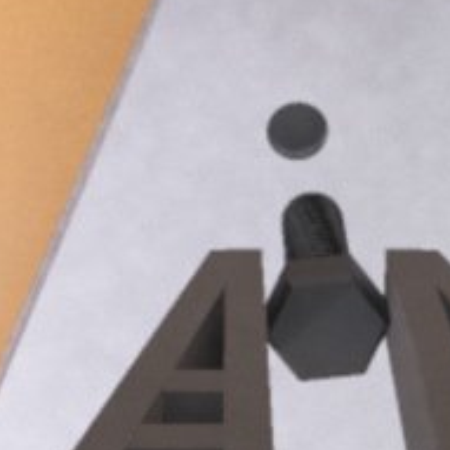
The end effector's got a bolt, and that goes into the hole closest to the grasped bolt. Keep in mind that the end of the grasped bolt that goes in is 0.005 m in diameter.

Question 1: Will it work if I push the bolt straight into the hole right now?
Yes. It's lined up and straight, so slide it straight in.
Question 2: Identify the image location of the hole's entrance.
(297, 131)
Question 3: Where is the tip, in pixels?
(311, 219)
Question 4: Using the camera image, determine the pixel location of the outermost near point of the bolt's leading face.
(308, 191)
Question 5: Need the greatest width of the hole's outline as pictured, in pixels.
62 px
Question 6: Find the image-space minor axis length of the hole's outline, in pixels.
58 px
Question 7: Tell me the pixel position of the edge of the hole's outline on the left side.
(266, 135)
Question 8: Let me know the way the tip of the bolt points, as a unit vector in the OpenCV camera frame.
[0.00, -0.33, 0.94]
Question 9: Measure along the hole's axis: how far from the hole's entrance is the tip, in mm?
23 mm
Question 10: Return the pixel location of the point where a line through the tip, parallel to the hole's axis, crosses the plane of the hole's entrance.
(299, 128)
